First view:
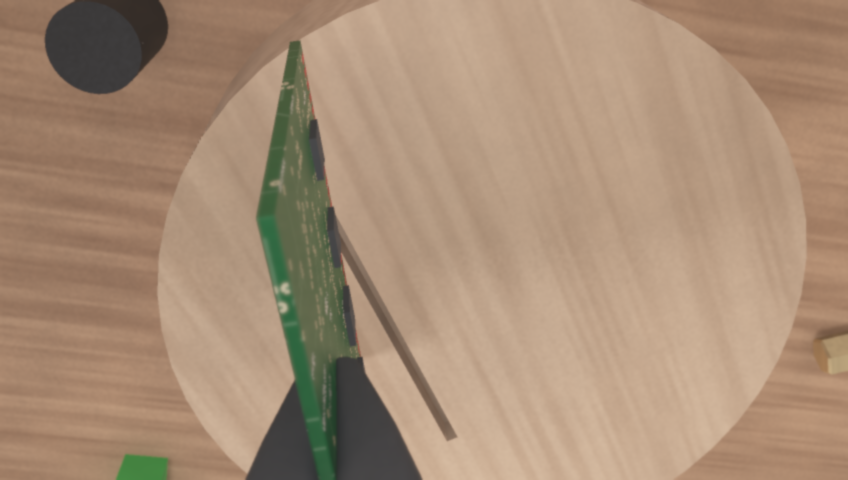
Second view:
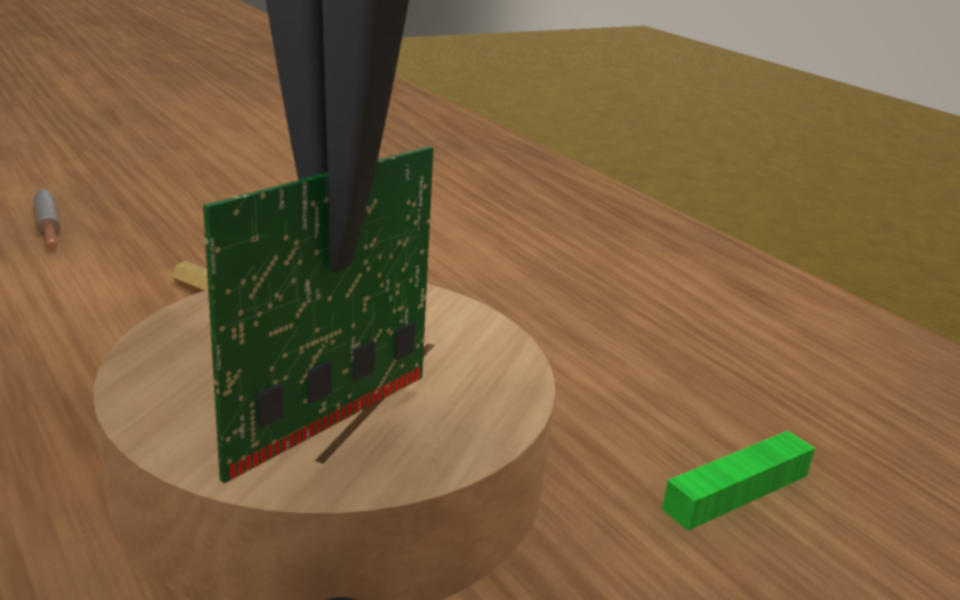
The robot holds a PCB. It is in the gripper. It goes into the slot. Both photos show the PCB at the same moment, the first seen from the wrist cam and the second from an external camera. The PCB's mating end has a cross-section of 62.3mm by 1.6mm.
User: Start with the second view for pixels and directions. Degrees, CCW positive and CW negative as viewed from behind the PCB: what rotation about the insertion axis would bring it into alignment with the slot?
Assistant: 17°

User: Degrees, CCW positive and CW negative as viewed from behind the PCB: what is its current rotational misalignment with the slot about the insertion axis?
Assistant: -17°

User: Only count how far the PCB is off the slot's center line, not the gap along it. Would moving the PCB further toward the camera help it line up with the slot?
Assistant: No

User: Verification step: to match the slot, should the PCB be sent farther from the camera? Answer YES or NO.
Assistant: YES

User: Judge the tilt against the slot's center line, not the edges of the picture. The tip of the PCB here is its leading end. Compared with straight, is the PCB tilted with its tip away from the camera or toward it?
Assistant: It's tilted with its tip toward the camera.

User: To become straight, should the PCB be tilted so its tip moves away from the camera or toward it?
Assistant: It should be tilted so its tip moves away from the camera.

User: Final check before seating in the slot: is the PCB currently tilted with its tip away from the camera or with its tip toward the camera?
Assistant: It is tilted with its tip 2° toward the camera.

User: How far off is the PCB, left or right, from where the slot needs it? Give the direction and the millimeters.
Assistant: 12.0 mm left

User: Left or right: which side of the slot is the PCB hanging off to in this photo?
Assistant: left
